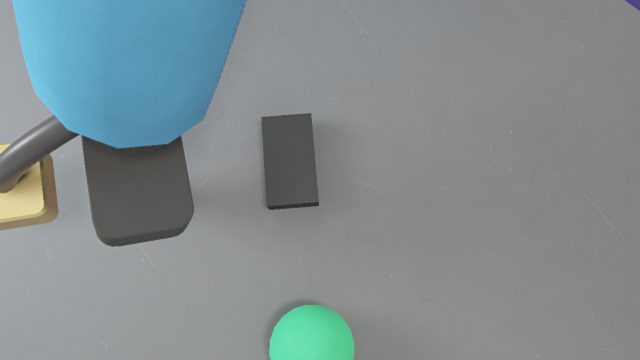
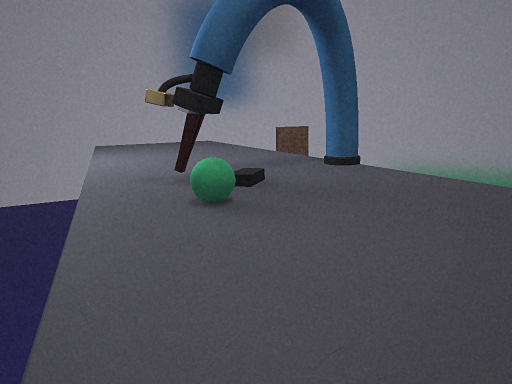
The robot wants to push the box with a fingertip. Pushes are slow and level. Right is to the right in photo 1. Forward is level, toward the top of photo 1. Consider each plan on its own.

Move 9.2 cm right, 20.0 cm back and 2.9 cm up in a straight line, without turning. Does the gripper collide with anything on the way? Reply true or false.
false

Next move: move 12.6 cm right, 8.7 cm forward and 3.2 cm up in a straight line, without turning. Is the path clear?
Yes.

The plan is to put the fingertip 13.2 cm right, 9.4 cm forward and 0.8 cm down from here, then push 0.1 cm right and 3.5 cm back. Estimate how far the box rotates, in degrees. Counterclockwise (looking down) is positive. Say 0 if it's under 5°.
0

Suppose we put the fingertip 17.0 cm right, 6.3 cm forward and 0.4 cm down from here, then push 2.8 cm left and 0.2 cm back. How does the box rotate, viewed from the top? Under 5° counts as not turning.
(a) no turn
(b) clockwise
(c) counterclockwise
c

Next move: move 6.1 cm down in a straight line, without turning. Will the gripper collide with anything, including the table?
Yes.

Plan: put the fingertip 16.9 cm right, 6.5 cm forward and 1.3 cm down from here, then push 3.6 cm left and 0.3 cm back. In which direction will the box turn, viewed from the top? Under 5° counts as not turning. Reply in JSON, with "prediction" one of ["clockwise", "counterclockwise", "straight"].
{"prediction": "counterclockwise"}

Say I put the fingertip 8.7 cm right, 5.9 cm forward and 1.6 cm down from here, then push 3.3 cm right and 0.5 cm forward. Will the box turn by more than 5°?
Yes.

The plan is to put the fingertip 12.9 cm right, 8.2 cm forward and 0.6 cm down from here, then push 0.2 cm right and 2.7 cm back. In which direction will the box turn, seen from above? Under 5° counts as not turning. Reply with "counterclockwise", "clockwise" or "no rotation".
no rotation

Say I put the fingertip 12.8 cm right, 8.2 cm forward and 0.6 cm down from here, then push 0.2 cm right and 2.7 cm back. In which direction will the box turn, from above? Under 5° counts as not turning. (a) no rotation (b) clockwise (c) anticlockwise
a
